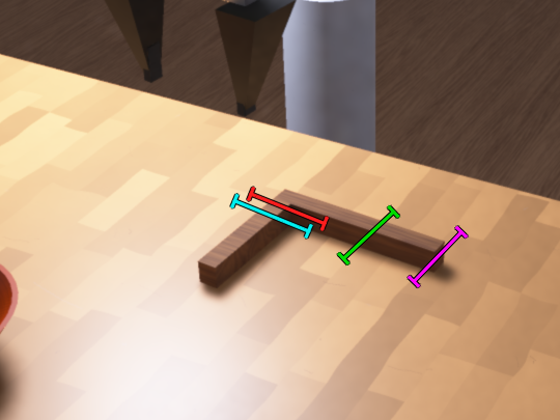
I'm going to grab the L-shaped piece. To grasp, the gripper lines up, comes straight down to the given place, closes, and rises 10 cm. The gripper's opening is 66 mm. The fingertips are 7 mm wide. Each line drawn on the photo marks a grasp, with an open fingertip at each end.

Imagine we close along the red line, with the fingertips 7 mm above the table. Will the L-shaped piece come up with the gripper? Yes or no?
No
